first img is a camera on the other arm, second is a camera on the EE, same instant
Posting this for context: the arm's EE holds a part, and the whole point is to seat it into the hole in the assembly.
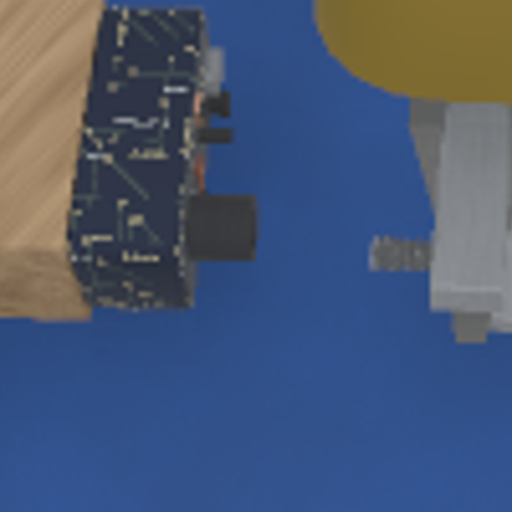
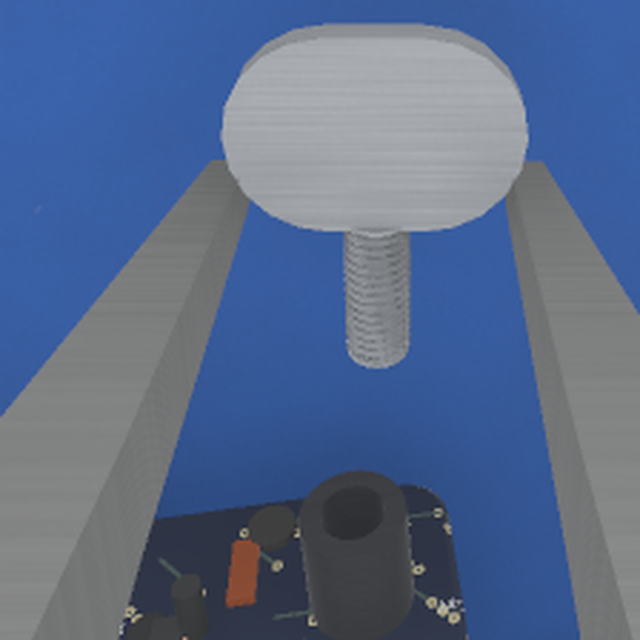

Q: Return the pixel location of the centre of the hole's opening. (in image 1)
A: [255, 228]
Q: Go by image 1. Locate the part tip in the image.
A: [373, 252]
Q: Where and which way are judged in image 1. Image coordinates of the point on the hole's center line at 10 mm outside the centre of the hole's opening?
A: [301, 229]
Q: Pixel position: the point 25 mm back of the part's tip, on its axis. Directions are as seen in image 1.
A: [490, 259]
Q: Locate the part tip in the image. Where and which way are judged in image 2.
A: [378, 347]
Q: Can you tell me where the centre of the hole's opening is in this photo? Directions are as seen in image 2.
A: [352, 512]
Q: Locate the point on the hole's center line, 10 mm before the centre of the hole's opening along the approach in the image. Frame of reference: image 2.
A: [345, 451]
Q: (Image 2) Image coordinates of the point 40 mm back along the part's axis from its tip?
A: [375, 46]
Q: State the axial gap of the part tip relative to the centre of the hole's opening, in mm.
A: 25.5 mm
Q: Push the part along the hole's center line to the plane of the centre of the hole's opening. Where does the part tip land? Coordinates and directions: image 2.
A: [394, 510]
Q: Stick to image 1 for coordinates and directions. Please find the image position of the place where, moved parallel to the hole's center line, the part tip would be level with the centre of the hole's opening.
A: [253, 250]
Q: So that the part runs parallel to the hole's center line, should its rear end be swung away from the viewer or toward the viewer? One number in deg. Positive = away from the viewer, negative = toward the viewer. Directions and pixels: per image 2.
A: 4
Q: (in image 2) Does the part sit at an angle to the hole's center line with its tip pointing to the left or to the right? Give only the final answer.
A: left
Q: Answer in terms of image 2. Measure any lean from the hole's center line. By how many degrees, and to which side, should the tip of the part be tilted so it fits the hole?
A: 4° to the right
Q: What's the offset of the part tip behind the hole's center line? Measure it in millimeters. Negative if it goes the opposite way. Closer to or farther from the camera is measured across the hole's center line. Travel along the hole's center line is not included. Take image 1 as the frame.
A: -3.2
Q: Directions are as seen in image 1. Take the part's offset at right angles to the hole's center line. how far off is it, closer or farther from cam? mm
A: closer, 3.2 mm
